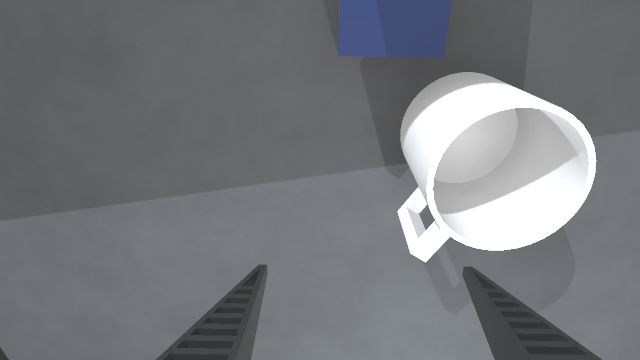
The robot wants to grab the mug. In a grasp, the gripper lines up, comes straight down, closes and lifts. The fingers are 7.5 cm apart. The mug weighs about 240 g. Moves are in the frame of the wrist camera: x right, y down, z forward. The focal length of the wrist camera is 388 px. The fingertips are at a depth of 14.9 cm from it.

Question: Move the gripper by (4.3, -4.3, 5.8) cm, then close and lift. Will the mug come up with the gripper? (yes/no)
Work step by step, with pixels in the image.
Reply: Open fingertips: (362, 163) and (504, 163)
Their height above the table: 8.1 cm
Way in: clear.
The fingers overlap it by 0.7 cm from their tips.
Width at the pads: 0.4 cm
Once gripped, the pads press on it head-on.
Weight: about 240 g
Center of mass: (470, 156), 3.9 cm horizontally from the middle of where it's gripped
The pads can hold that.
Answer: yes

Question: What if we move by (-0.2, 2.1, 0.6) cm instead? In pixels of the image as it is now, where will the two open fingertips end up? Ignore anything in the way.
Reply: (265, 317) and (453, 320)

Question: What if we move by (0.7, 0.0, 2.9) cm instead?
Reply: (290, 254) and (454, 255)

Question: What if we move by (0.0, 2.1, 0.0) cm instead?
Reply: (267, 322) and (463, 325)
